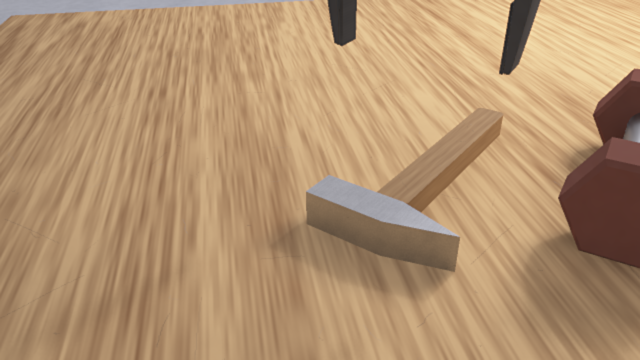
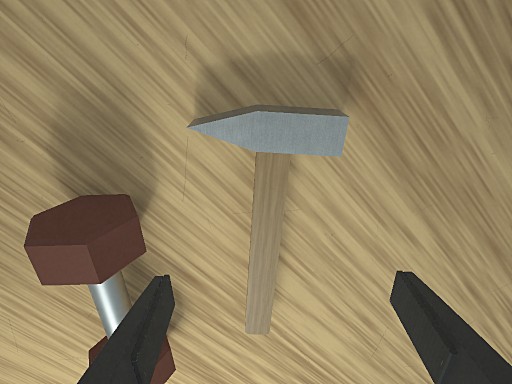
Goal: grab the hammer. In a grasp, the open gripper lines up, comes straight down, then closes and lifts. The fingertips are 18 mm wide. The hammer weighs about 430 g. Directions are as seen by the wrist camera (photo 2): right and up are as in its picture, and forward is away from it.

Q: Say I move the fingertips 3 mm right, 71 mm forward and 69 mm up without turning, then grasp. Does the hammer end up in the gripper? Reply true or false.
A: true

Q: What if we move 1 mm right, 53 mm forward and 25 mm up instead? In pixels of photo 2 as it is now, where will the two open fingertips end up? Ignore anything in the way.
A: (198, 220) and (353, 217)

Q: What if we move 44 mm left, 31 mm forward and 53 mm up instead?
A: (109, 173) and (285, 170)
